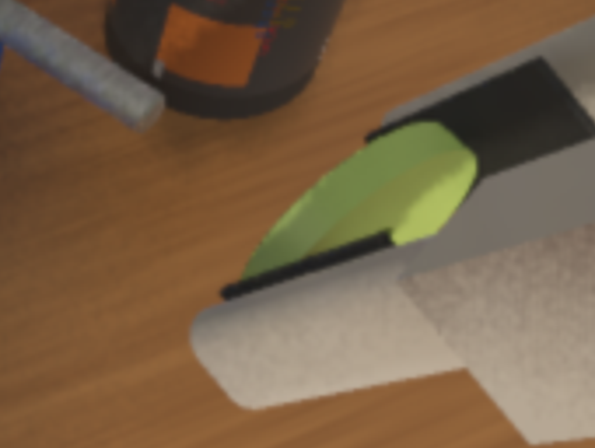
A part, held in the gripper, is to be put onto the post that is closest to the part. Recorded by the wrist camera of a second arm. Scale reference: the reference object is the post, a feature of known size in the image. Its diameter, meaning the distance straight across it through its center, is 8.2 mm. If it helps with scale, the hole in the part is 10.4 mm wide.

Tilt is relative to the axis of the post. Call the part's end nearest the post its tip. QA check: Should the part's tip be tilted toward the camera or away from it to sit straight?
The tip should be tilted 11° toward the camera.
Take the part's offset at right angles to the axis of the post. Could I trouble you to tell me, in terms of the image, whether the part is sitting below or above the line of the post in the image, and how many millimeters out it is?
Above, 2.6 mm
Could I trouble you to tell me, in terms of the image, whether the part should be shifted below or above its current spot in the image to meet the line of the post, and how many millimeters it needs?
Below, 2.6 mm
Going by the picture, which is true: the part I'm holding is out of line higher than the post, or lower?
higher
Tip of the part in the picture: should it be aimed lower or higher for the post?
lower
